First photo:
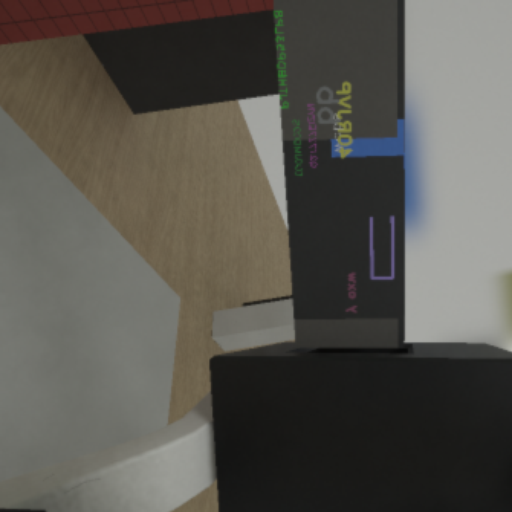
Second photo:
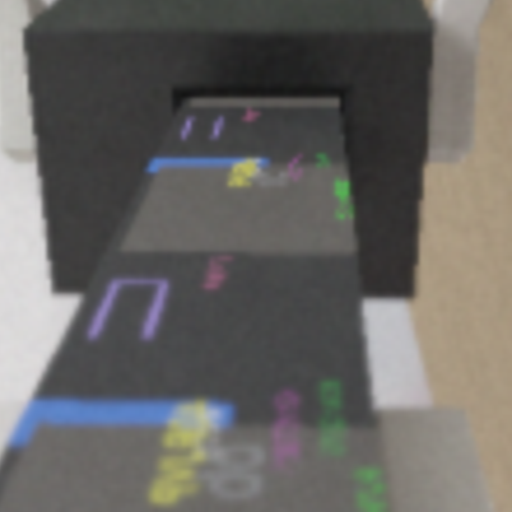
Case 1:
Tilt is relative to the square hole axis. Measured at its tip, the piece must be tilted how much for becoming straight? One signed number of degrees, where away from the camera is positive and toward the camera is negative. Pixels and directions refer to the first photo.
-4°
